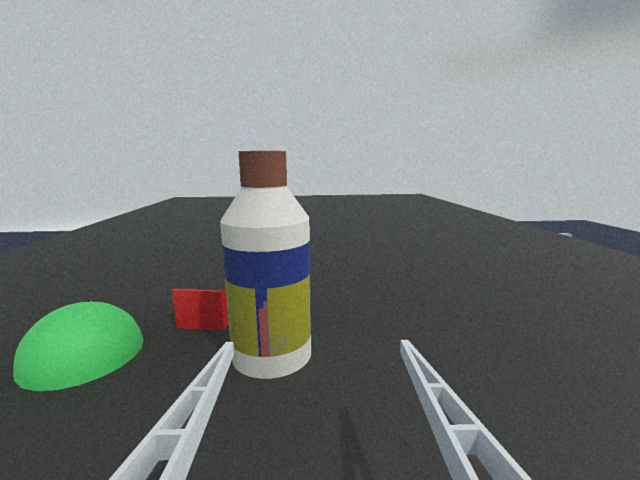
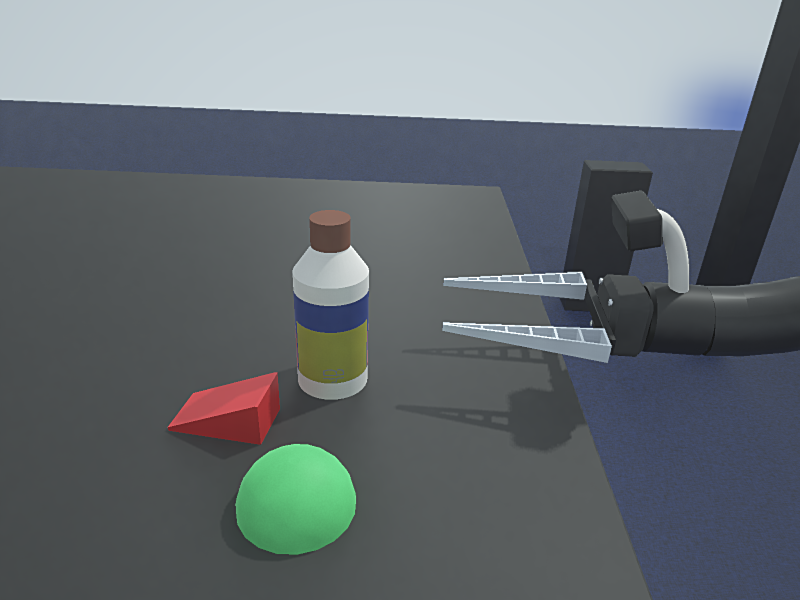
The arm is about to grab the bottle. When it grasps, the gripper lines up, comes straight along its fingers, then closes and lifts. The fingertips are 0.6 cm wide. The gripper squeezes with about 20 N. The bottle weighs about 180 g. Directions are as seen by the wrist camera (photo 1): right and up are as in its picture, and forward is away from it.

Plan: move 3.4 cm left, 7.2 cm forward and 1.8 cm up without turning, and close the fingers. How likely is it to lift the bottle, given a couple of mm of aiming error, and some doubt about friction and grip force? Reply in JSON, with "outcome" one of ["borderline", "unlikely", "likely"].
{"outcome": "likely"}

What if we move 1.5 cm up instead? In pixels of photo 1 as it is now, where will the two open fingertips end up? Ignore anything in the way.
(233, 311) and (400, 309)

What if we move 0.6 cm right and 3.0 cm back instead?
(225, 379) and (441, 376)

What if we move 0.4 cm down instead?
(233, 357) and (400, 355)

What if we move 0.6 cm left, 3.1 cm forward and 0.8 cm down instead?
(236, 343) and (372, 342)
